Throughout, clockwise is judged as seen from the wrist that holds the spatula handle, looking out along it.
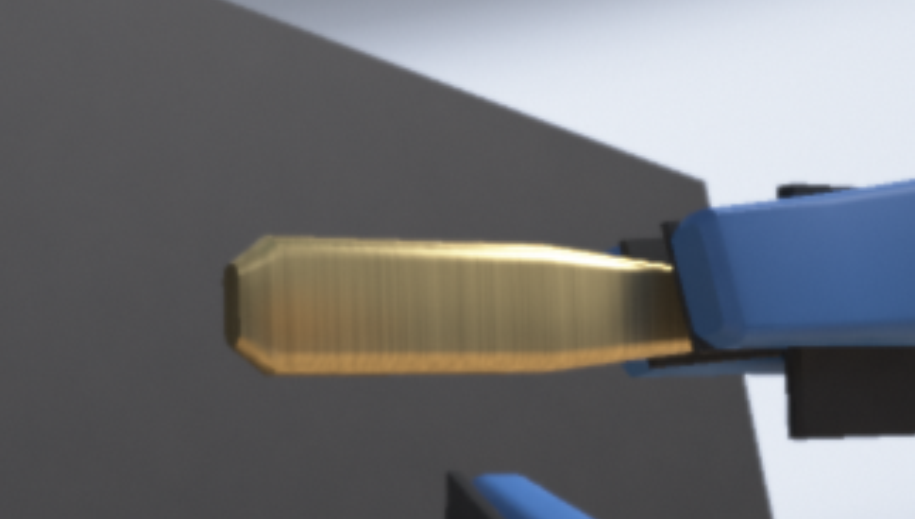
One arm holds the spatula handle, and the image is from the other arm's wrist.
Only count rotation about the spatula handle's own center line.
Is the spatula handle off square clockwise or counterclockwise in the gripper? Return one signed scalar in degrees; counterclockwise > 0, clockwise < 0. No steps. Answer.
12

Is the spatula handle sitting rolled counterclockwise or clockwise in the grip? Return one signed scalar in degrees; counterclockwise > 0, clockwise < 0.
12
